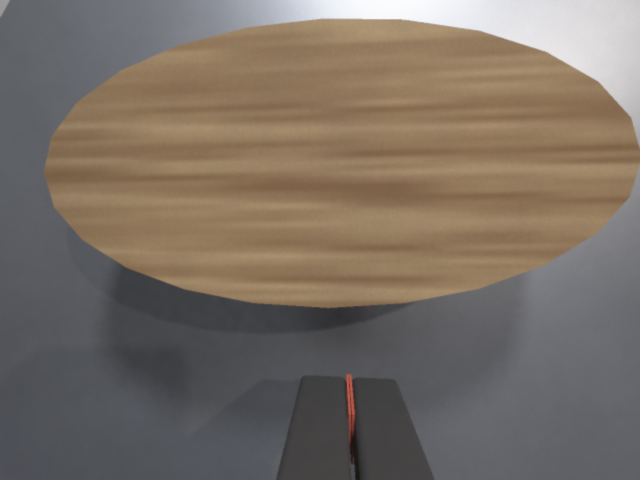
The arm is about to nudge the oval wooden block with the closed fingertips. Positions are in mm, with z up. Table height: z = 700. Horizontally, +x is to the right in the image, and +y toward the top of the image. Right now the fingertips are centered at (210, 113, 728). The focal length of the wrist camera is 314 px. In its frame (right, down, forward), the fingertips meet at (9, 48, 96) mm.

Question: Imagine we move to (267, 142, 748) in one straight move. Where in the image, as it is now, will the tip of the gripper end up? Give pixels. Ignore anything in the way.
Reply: (597, 322)

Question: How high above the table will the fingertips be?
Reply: 48 mm

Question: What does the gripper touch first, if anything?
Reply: Nothing
